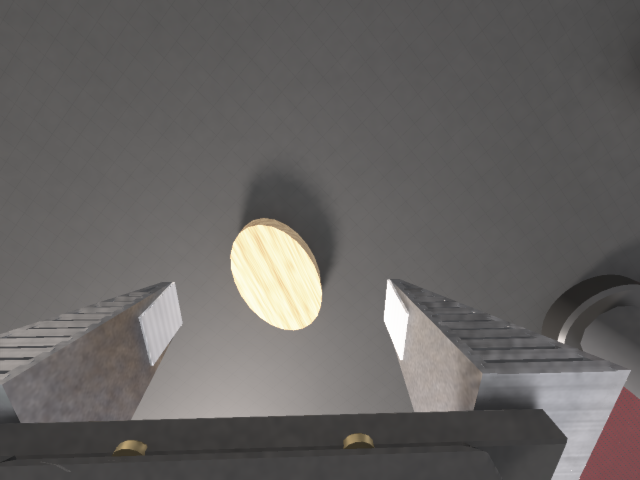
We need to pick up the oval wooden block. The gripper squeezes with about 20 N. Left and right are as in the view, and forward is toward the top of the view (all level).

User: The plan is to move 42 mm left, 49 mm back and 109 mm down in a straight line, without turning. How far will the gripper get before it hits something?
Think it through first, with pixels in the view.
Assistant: Path of the gripper's tip: (283, 301) to (245, 281)
Height above the table: 115 mm to 6 mm
After 113 mm, a finger hits the oval wooden block at (298, 271).
Answer: About 113 mm
